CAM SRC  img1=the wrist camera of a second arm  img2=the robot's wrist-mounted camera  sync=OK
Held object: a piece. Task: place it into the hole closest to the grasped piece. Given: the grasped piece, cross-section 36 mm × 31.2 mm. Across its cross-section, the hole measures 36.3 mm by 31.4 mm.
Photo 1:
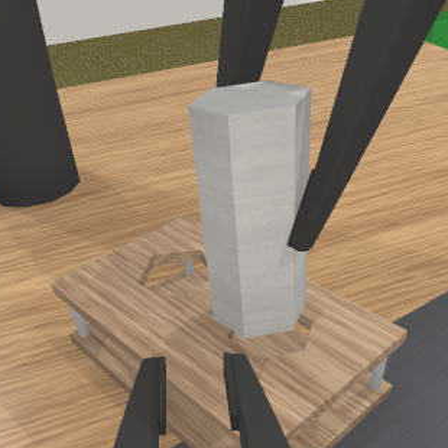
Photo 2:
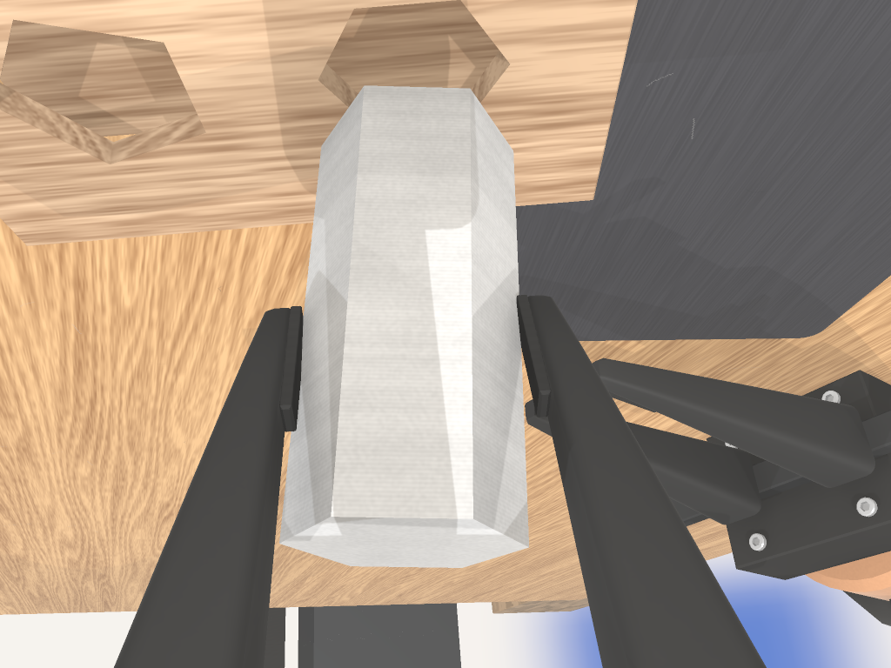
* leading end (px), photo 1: (259, 310)
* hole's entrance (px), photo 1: (270, 329)
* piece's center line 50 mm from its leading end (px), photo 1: (253, 179)
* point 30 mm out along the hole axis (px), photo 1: (271, 266)
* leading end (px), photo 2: (417, 148)
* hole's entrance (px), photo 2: (414, 72)
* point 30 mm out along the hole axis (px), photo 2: (423, 203)
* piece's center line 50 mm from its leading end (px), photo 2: (409, 394)
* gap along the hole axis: 13 mm
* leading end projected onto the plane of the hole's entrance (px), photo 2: (413, 94)
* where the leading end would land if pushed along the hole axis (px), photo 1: (259, 335)
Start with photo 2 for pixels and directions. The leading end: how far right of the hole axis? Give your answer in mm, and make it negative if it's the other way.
0
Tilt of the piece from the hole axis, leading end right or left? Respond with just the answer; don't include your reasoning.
right
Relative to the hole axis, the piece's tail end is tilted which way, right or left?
left
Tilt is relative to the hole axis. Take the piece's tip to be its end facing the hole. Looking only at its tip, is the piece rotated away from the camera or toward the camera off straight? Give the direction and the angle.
Away from the camera, 2°
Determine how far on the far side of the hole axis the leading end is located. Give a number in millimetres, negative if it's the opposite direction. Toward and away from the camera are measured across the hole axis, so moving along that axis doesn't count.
6
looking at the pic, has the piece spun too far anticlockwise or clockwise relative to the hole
clockwise
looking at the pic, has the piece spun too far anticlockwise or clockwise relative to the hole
clockwise
